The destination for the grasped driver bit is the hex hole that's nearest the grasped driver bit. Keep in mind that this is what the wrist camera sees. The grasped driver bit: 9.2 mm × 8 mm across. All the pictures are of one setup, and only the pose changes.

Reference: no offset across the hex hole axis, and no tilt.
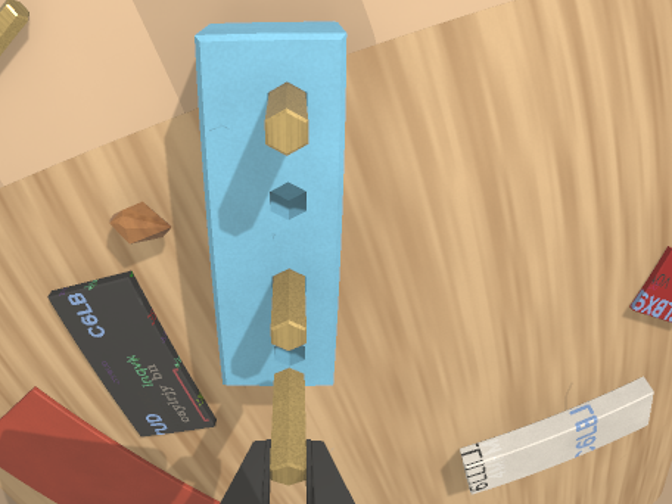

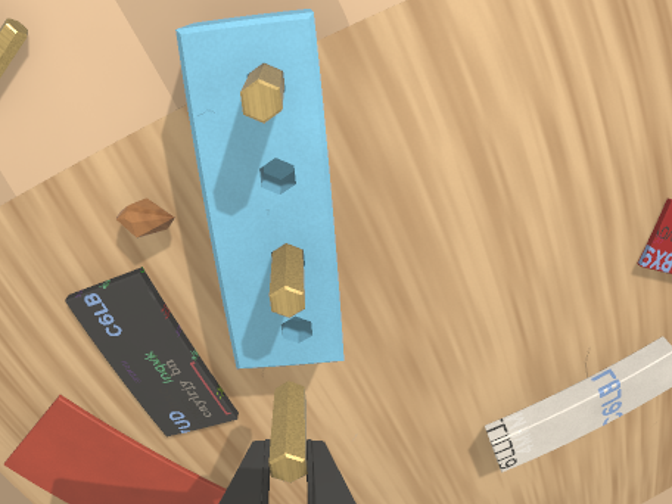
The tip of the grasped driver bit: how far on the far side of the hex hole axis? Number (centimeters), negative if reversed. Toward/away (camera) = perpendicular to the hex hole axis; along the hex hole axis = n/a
0.90
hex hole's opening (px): (296, 330)
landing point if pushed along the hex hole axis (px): (290, 353)

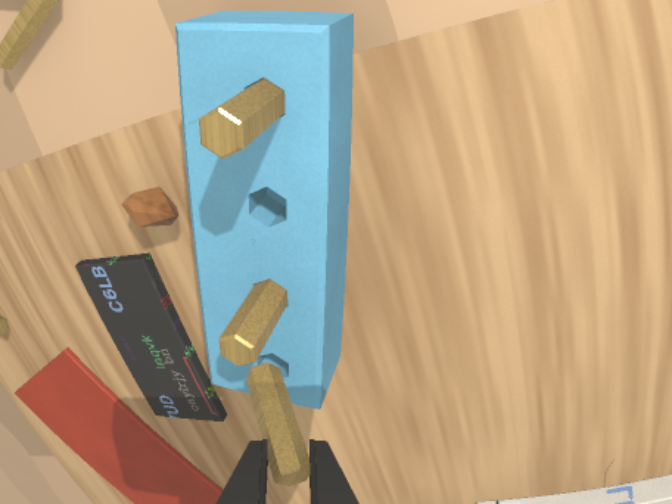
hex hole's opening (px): (272, 366)
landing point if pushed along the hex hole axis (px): (266, 364)

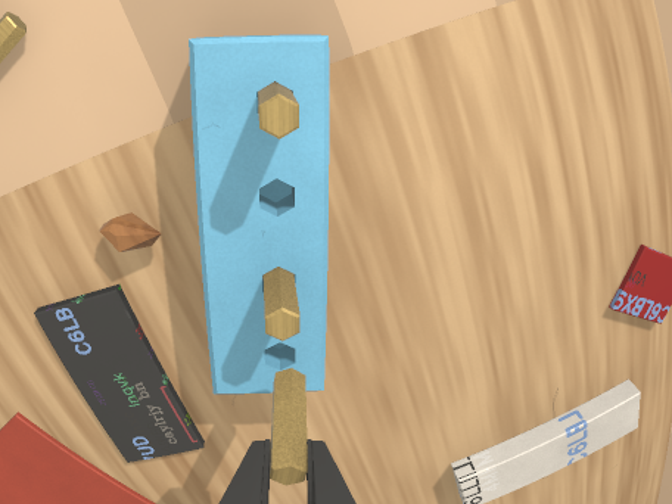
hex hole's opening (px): (280, 356)
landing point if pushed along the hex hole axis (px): (287, 356)

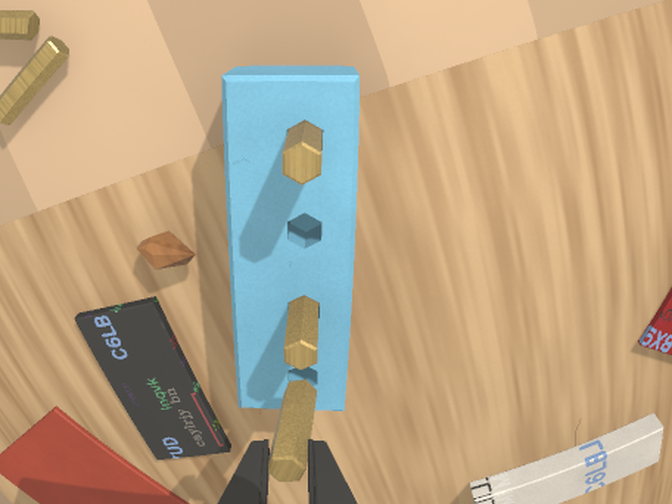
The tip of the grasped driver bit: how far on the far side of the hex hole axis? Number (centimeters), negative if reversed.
-0.52
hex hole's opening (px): (302, 377)
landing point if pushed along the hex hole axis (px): (302, 364)

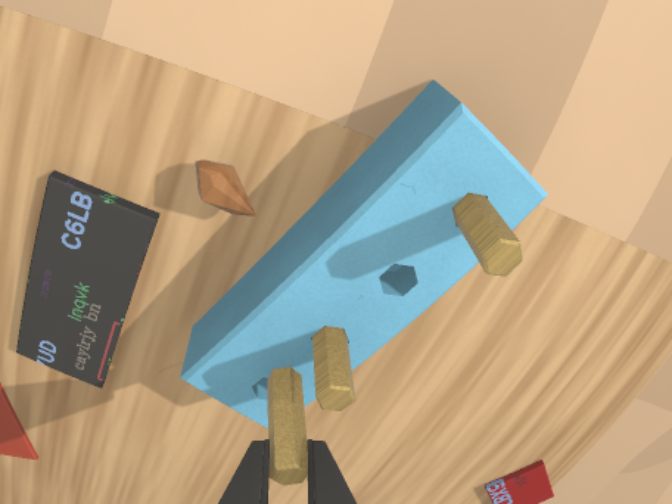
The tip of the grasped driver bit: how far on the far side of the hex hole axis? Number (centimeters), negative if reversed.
-0.56
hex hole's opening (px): (269, 389)
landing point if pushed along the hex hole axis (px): (284, 375)

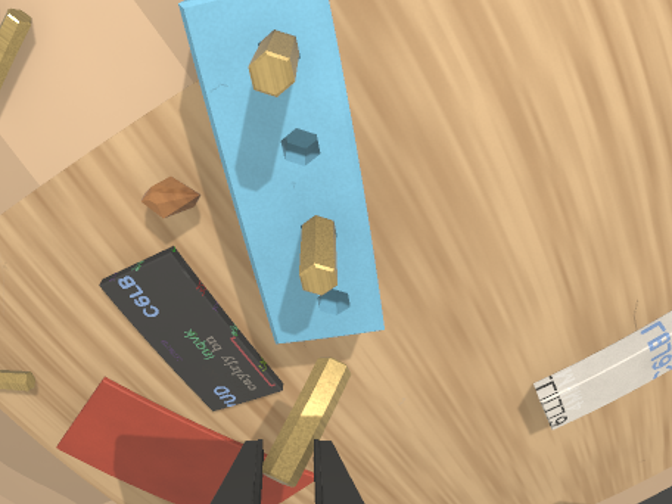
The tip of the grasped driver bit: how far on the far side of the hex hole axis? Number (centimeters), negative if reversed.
0.14
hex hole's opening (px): (333, 302)
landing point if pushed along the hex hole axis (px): (334, 305)

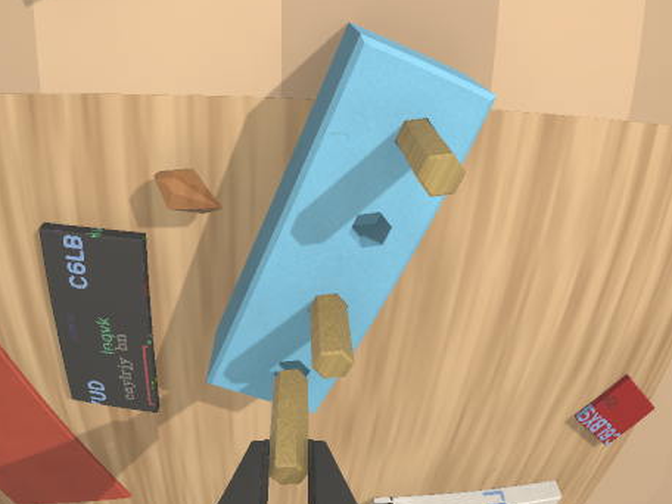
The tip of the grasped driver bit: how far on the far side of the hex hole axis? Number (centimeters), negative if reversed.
-0.02
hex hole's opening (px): (291, 372)
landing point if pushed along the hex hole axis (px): (290, 372)
